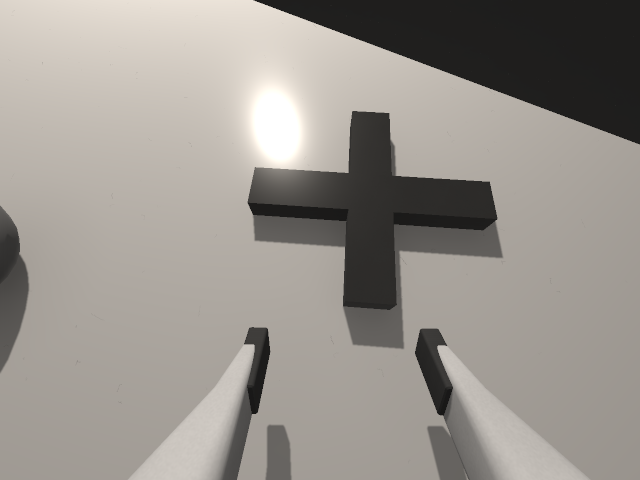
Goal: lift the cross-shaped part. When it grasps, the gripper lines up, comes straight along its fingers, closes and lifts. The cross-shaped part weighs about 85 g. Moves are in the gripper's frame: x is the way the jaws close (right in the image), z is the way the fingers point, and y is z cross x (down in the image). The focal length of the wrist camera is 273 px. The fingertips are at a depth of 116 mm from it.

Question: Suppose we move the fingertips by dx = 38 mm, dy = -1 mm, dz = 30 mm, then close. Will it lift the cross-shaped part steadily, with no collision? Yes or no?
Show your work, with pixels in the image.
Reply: Open fingertips: (351, 294) and (472, 295)
Their height above the table: 9 mm
Way in: a finger hits the cross-shaped part at (352, 300).
Answer: No

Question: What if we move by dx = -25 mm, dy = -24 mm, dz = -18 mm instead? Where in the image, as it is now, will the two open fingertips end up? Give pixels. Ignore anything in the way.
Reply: (177, 328) and (369, 329)

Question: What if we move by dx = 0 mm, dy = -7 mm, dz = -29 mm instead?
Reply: (252, 392) and (448, 394)

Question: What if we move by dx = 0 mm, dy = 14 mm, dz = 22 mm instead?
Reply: (278, 326) and (398, 327)

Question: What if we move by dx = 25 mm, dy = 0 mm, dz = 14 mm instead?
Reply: (326, 317) and (459, 318)

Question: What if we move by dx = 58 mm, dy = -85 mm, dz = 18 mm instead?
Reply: (425, 123) and (606, 124)

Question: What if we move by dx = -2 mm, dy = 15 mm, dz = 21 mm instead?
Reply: (273, 329) and (394, 330)

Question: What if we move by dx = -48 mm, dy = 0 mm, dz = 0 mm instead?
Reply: (156, 339) and (303, 340)
